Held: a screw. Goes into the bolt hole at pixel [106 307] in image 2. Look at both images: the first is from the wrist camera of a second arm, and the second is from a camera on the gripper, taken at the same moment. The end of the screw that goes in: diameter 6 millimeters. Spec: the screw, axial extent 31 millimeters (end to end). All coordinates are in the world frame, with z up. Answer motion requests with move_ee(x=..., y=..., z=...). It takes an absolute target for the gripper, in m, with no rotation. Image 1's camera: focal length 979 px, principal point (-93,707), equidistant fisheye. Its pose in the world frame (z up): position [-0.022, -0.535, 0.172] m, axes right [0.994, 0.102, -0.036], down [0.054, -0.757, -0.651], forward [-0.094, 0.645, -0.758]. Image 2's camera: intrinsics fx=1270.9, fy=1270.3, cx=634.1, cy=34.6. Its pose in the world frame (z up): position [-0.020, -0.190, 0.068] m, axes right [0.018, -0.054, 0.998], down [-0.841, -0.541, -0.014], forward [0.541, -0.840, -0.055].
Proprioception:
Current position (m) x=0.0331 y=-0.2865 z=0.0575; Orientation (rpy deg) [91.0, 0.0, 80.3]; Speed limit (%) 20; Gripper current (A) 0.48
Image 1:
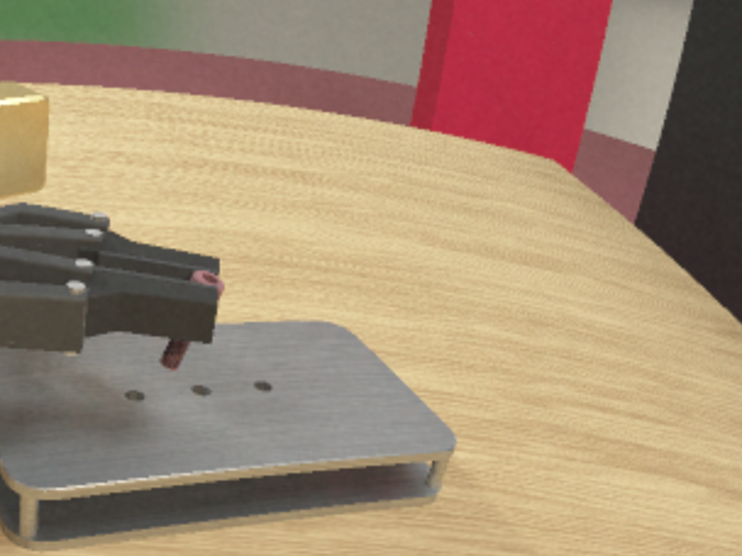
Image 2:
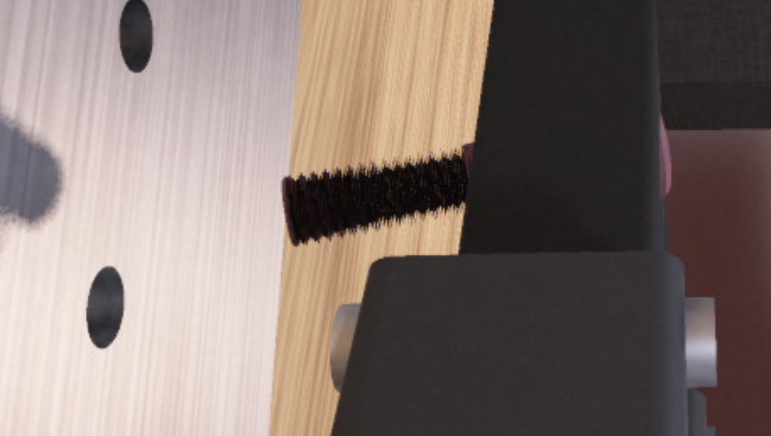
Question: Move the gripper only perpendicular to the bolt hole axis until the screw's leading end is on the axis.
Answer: move_ee(x=0.0245, y=-0.2851, z=0.0575)

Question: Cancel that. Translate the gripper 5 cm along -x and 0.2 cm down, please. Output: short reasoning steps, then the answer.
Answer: Now at x=0.0331 y=-0.2865 z=0.0575
Move by x=-0.0500 y=0.0000 z=-0.0020
x: 0.0331 - 0.0500 = -0.0169
y: -0.2865 + 0.0000 = -0.2865
z: 0.0575 - 0.0020 = 0.0555
Answer: move_ee(x=-0.0169, y=-0.2865, z=0.0555)

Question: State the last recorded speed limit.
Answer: 20%
